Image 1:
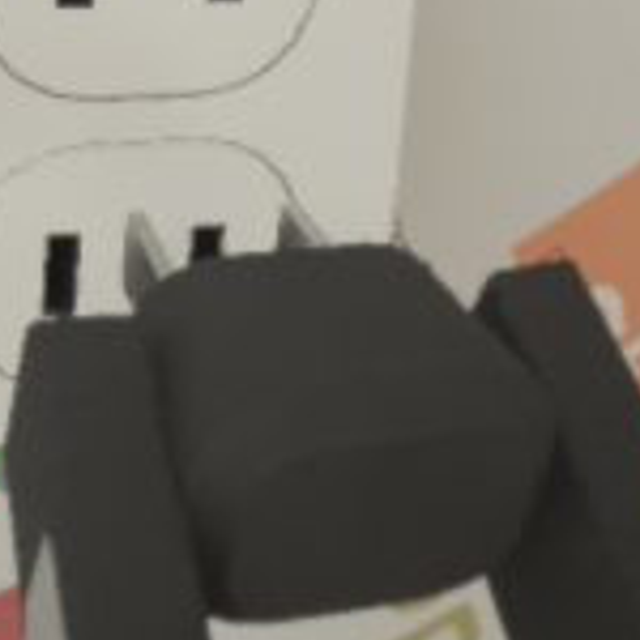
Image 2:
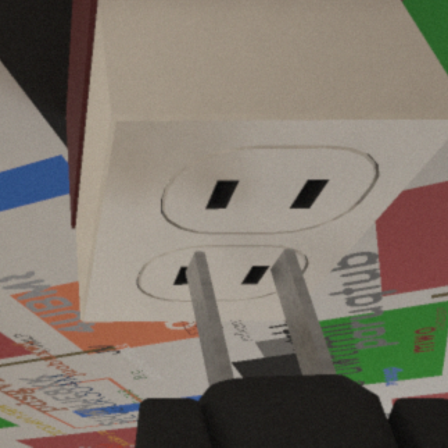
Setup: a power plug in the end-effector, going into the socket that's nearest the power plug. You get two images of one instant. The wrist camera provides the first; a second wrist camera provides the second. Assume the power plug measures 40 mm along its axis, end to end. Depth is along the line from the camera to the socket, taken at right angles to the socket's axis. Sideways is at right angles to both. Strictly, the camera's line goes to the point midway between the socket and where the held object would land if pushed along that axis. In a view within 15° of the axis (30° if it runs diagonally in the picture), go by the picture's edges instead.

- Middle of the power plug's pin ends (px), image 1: x=209, y=241
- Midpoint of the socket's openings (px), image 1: x=133, y=270
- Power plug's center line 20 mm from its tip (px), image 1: x=282, y=358
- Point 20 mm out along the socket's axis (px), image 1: x=193, y=384
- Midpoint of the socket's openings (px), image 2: x=265, y=194
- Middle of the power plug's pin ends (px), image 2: x=237, y=258
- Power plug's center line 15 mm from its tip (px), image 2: x=267, y=367
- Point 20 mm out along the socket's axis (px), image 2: x=306, y=334
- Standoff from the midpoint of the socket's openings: 7 mm
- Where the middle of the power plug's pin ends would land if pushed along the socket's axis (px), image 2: x=227, y=214
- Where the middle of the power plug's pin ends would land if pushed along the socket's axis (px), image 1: x=185, y=208

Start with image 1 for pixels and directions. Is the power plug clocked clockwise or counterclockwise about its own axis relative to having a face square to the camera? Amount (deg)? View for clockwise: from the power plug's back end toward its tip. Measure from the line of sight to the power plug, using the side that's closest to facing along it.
33 deg clockwise

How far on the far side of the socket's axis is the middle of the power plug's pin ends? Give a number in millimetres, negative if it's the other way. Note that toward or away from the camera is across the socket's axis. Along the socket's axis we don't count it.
-3

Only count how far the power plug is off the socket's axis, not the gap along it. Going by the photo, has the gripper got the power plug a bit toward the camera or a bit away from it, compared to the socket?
A bit toward the camera, 3 mm.

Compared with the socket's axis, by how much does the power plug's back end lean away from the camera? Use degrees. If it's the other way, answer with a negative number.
-1

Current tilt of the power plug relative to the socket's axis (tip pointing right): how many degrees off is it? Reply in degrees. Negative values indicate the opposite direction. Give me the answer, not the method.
+1

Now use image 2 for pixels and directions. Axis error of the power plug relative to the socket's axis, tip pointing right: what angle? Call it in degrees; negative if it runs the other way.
-1
